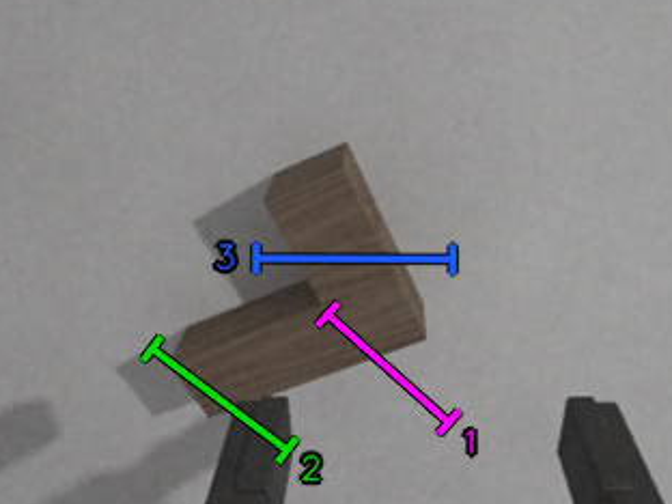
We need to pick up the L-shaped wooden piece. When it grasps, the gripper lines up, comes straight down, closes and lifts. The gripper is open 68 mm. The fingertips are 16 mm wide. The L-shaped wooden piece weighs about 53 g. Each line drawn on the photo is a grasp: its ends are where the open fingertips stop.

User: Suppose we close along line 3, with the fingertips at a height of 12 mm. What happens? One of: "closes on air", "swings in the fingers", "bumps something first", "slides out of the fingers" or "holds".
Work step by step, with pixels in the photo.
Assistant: Open fingertips: (256, 258) and (452, 259)
Way in: clear.
The fingers overlap it by 14 mm from their tips.
Width at the pads: 36 mm
Once gripped, the pads press on it head-on.
Weight: about 53 g
Center of mass: (310, 300), 23 mm horizontally from the middle of where it's gripped
The pads can hold that.
Answer: holds
